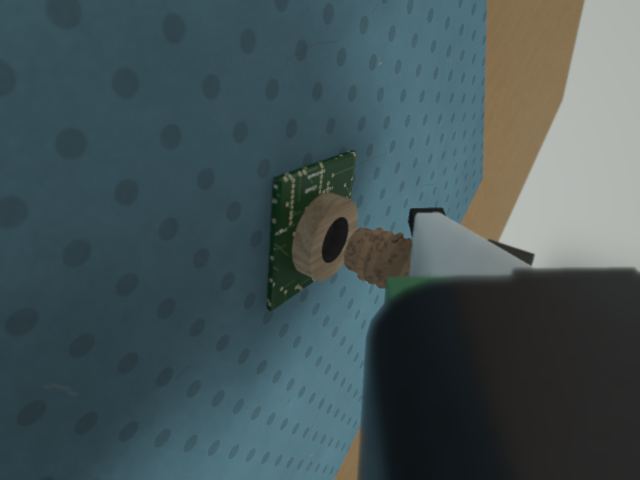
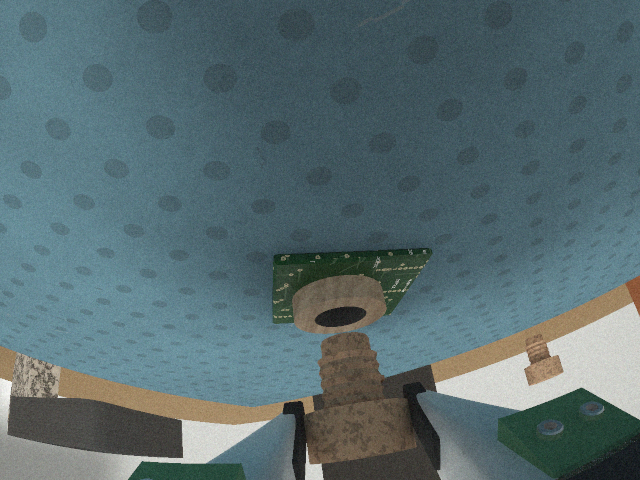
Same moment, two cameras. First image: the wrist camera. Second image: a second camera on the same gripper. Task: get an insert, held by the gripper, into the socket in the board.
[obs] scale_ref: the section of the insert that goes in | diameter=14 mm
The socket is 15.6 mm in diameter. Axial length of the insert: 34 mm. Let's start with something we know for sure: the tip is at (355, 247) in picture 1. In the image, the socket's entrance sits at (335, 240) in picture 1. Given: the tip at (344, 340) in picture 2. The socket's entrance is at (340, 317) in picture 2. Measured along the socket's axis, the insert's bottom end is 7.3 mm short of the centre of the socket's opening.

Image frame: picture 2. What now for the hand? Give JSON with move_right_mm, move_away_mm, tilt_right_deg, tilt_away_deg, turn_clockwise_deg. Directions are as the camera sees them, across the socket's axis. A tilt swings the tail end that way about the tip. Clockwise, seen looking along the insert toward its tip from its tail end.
{"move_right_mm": 0.0, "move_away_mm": 0.0, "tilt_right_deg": 0, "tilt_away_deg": 0, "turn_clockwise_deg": 0}
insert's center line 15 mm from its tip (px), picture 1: (398, 264)
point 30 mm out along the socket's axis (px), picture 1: (423, 274)
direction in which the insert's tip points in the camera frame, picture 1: [-0.82, -0.32, 0.47]
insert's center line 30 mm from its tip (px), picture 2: (360, 442)
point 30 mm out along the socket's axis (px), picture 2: (356, 417)
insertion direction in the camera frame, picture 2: [-0.13, -0.81, 0.57]
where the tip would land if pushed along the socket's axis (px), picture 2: (340, 317)
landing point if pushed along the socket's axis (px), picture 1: (335, 240)

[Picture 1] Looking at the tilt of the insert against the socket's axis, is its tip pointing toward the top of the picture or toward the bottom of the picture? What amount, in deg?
0 degrees

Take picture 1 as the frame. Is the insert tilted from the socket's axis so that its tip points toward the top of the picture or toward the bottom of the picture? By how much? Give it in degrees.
0 degrees
